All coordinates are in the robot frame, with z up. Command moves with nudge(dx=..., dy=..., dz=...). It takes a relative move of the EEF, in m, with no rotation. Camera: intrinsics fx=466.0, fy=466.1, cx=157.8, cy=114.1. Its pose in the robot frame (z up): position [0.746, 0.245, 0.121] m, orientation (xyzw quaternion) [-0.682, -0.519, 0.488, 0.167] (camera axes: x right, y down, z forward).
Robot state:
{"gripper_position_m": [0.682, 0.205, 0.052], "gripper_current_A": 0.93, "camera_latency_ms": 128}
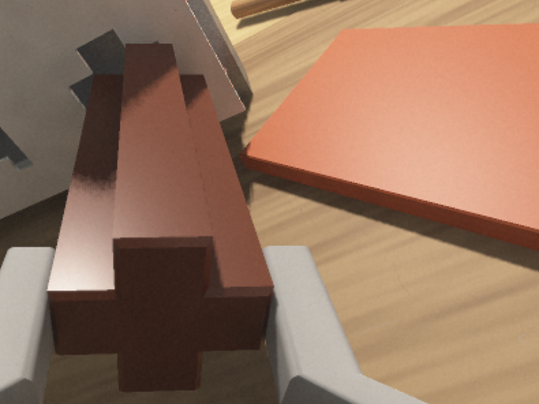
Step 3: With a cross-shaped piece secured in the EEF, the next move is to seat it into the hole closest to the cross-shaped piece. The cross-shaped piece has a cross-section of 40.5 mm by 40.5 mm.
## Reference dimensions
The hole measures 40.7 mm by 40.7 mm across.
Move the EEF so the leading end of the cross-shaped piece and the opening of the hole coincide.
nudge(dx=-0.005, dy=-0.008, dz=0.007)

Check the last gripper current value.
0.93 A
